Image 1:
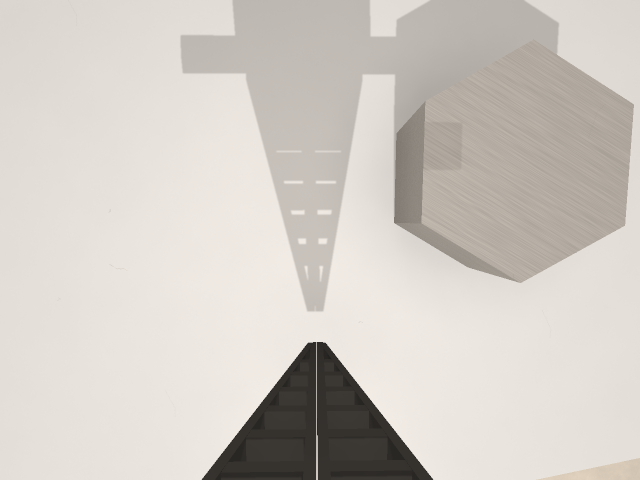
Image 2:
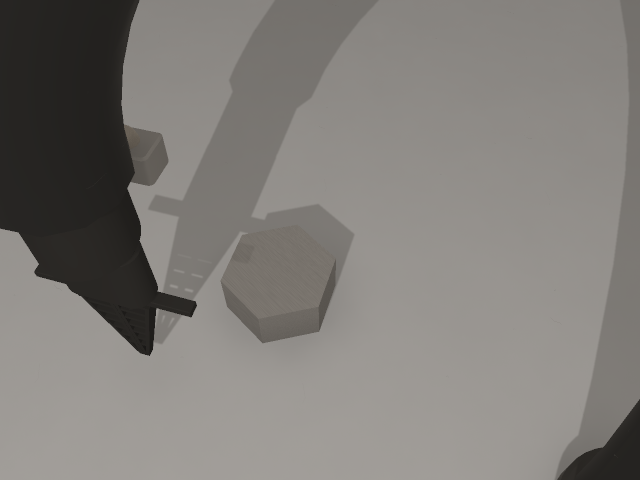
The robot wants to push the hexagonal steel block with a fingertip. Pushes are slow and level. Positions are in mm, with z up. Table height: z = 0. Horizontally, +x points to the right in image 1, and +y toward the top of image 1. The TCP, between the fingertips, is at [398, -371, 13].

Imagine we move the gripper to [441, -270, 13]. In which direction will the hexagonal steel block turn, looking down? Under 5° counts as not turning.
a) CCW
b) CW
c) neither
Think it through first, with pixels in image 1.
The push goes from [316, 348] to [414, 127].
In image 1, it goes mostly up.
The center of mass is at [495, 173]. Projected to the push's height, it's at [486, 175].
The push's line passes left of the center of mass.
Pushing up, left of the center of mass, turns it clockwise.
Answer: b
